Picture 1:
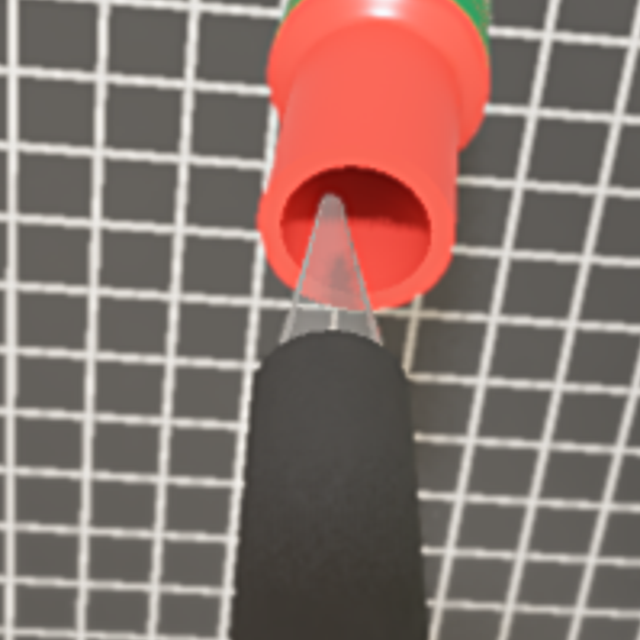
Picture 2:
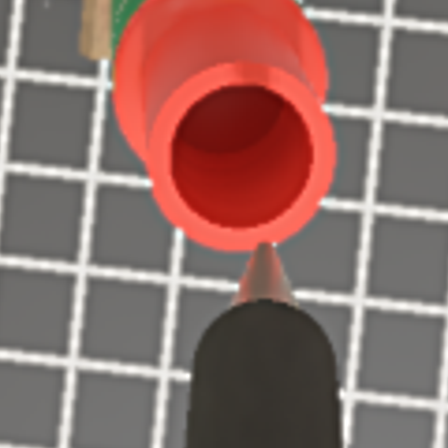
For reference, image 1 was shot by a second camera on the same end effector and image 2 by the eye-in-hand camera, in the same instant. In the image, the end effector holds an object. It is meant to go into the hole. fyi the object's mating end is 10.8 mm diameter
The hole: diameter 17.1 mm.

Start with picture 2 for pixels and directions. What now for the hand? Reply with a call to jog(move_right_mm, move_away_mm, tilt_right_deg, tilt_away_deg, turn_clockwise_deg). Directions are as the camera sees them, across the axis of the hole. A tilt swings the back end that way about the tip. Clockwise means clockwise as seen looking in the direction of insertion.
jog(0.4, -8.6, 6, 0, 0)
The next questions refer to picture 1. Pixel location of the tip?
[331, 204]
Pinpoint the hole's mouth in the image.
[355, 230]
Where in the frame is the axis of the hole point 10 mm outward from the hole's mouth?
[347, 284]
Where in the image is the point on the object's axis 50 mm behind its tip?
[330, 574]
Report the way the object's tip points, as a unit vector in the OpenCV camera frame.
[0.00, -0.41, 0.91]
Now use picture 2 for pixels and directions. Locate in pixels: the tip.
[264, 249]
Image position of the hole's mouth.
[241, 156]
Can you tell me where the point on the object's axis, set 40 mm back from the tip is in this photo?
[264, 421]
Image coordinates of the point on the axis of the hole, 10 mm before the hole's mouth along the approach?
[249, 183]
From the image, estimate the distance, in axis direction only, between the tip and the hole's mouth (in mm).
8 mm
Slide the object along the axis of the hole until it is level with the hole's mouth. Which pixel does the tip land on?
[258, 226]
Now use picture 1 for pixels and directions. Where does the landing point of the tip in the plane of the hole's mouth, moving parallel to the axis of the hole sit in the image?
[338, 166]
